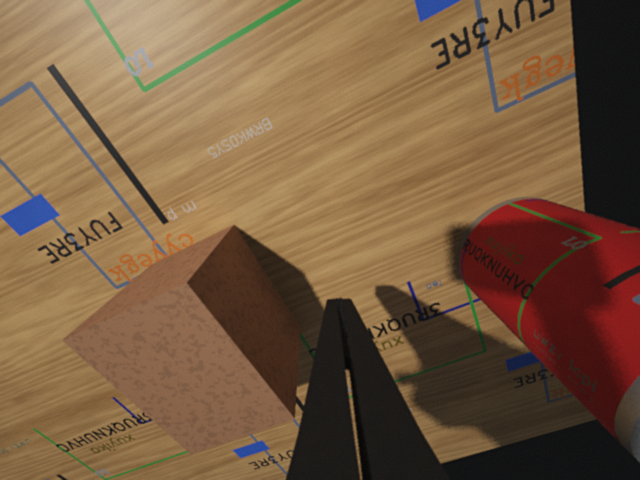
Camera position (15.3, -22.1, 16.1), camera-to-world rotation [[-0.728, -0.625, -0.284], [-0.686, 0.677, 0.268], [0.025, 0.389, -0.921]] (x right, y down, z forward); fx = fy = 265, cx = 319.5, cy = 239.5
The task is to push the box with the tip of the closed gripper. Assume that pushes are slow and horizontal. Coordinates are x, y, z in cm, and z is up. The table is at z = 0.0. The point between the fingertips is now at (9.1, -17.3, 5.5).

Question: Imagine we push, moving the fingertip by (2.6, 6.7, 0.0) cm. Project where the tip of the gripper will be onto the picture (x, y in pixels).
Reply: (212, 353)

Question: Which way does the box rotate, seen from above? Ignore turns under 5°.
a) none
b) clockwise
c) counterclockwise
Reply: a

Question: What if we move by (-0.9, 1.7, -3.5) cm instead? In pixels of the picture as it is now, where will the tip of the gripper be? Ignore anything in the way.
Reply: (325, 294)

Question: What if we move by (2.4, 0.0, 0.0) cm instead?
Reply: (301, 274)

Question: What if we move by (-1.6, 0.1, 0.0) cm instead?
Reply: (359, 323)

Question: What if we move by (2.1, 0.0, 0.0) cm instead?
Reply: (306, 278)
